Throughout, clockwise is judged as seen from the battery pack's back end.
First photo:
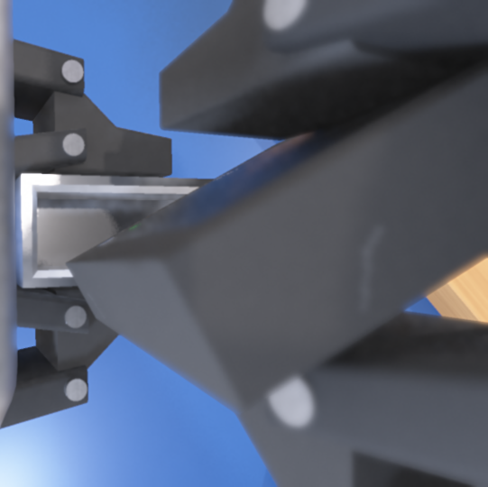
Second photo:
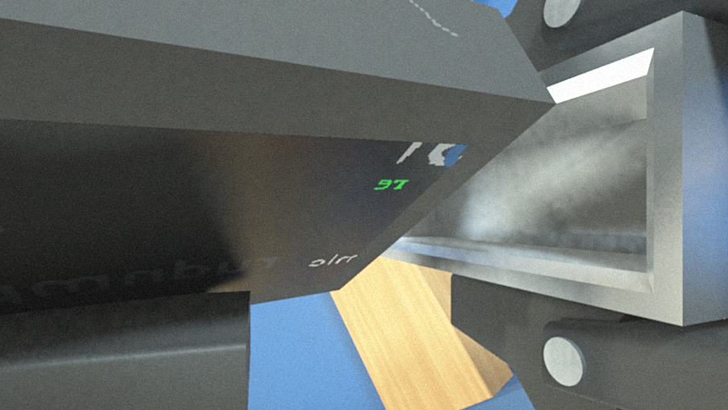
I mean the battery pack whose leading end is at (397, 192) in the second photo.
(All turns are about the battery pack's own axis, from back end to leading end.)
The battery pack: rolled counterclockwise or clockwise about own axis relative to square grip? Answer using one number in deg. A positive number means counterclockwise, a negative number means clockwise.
28
